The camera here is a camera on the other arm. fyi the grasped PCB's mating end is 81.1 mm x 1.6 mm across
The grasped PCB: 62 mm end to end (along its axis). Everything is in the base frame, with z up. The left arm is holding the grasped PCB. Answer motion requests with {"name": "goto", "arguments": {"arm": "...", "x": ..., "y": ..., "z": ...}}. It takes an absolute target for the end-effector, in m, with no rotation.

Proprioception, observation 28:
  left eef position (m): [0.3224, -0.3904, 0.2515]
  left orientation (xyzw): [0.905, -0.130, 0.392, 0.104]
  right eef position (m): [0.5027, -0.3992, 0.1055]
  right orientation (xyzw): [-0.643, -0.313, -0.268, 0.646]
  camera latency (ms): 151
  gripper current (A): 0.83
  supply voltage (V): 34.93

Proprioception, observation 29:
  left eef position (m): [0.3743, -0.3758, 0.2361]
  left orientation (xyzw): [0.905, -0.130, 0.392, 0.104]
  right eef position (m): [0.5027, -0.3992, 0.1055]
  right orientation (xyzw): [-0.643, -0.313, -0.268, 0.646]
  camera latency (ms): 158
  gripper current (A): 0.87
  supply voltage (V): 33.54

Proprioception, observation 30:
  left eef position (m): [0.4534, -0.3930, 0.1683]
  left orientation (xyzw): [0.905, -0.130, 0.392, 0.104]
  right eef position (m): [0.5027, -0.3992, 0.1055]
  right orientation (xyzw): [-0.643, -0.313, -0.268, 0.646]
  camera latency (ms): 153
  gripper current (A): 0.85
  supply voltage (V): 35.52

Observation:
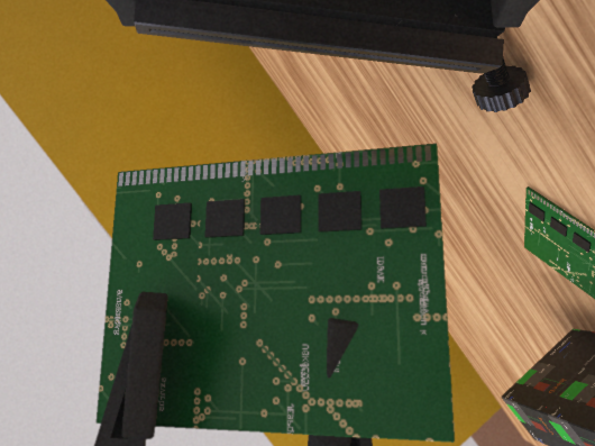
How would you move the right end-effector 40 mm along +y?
{"name": "goto", "arguments": {"arm": "right", "x": 0.5027, "y": -0.3592, "z": 0.1055}}
